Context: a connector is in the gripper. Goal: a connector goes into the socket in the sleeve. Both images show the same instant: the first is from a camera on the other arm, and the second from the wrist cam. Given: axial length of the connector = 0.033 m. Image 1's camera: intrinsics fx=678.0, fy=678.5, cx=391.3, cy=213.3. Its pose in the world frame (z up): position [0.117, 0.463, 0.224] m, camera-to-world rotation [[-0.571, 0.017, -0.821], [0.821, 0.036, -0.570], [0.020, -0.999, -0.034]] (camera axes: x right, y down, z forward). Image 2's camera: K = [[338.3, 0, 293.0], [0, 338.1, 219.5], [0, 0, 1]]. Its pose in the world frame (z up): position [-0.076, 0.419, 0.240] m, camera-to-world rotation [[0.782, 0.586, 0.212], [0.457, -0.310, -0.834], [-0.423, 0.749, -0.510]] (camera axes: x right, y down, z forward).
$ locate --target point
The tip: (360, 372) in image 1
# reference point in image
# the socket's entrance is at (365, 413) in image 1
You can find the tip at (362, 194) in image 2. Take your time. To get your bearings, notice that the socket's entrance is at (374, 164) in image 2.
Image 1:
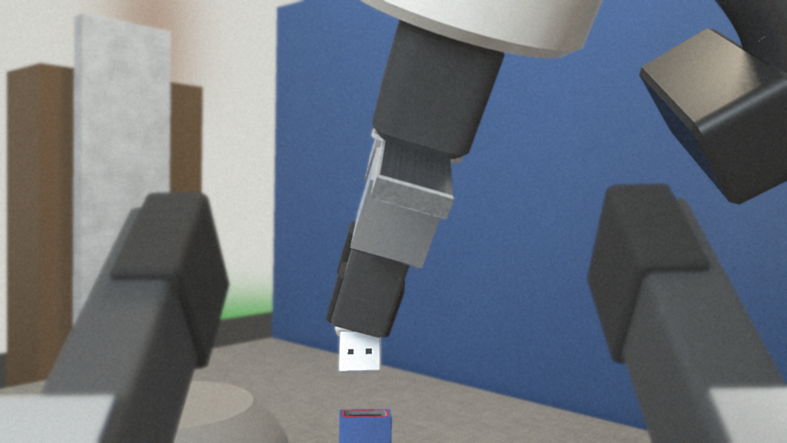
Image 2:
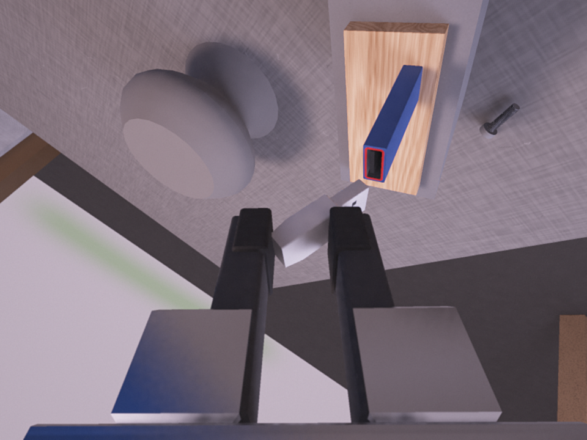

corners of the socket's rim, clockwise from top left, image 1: (344, 410), (385, 410), (387, 415), (344, 416)
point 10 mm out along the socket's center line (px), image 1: (366, 379)
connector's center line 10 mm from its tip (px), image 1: (360, 339)
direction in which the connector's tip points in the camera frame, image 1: [0.01, 0.89, -0.45]
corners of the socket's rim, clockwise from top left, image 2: (366, 148), (382, 151), (380, 179), (366, 176)
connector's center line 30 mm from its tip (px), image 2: (285, 246)
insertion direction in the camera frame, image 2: [0.42, -0.75, 0.51]
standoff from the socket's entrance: 12.2 mm
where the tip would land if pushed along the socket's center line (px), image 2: (373, 168)
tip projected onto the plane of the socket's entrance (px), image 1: (359, 413)
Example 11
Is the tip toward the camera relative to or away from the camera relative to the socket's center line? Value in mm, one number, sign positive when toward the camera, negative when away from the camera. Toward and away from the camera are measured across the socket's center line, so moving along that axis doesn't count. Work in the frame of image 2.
-1.7
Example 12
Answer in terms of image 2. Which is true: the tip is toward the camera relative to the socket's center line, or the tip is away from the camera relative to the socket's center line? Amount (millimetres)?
away, 1.7 mm
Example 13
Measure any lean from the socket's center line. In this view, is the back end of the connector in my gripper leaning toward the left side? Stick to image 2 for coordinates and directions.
Yes
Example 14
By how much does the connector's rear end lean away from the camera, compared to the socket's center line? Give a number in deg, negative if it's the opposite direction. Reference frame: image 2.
8
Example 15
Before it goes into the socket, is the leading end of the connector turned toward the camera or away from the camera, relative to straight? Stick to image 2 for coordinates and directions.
toward
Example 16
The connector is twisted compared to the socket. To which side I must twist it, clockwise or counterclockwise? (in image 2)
Counterclockwise
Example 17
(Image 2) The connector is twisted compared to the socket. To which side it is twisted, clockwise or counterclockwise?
Clockwise
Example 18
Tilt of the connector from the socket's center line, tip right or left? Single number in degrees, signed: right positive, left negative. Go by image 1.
1
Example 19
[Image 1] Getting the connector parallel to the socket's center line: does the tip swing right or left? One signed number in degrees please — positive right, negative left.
-1
